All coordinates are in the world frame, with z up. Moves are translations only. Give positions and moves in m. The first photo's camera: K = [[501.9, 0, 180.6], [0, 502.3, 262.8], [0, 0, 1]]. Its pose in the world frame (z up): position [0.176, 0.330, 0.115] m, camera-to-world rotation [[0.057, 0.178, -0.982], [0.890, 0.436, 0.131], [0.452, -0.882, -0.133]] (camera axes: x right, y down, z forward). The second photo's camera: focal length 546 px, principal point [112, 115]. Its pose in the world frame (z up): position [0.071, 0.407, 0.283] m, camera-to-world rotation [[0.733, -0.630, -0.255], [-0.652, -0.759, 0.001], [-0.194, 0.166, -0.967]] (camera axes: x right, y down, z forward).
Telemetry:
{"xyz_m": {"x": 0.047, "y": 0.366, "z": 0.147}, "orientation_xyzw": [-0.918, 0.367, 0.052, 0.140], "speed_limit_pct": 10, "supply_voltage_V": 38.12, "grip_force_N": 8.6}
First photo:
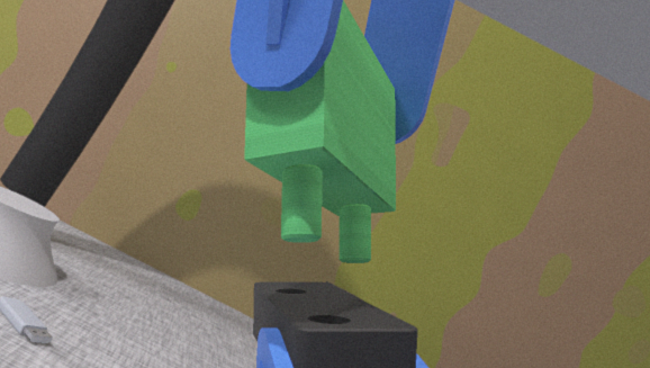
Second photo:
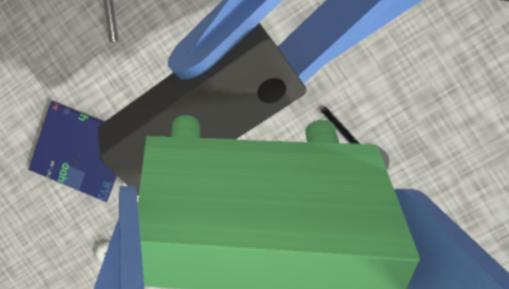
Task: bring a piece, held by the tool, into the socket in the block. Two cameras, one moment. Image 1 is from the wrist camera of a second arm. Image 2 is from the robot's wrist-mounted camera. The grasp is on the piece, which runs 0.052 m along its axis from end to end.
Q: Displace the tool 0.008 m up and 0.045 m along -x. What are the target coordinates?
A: {"x": 0.002, "y": 0.366, "z": 0.155}

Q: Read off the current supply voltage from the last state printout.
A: 38.12 V
